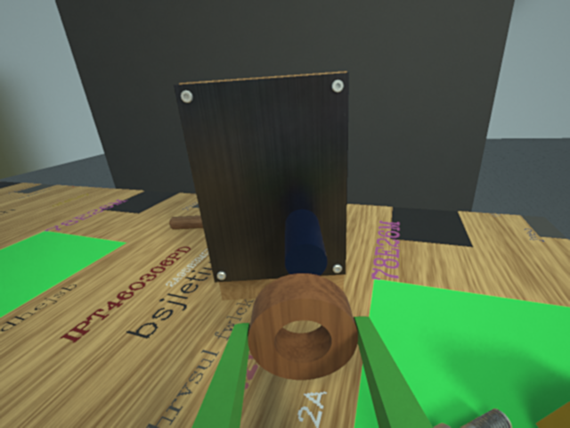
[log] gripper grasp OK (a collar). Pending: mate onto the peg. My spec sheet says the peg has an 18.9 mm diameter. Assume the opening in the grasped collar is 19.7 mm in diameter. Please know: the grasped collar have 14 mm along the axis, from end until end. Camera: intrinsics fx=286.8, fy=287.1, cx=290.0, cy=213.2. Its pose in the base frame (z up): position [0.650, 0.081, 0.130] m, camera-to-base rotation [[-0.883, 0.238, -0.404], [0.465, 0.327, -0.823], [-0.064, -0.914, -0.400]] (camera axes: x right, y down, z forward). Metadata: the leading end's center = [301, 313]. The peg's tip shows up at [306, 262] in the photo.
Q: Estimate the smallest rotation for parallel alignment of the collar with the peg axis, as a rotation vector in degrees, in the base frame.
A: [0, 0, 0]
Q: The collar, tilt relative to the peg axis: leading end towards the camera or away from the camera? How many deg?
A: 0 deg
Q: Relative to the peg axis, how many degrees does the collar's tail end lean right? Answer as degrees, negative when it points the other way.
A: 0
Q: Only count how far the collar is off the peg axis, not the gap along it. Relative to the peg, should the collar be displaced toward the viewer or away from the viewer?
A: Toward the viewer
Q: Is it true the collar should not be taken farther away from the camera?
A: Yes
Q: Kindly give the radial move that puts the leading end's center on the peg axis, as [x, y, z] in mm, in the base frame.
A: [-3.2, 1.6, 8.8]
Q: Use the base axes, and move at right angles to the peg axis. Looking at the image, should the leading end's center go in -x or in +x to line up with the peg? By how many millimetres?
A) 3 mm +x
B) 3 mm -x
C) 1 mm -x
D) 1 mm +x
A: B
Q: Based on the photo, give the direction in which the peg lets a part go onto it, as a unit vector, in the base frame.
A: [-0.46, -0.89, 0.00]
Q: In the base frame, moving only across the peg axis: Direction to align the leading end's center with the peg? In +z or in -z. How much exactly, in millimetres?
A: 9 mm +z
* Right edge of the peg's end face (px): [327, 260]
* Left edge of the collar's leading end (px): [252, 317]
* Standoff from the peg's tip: 22 mm
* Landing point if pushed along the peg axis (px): [299, 279]
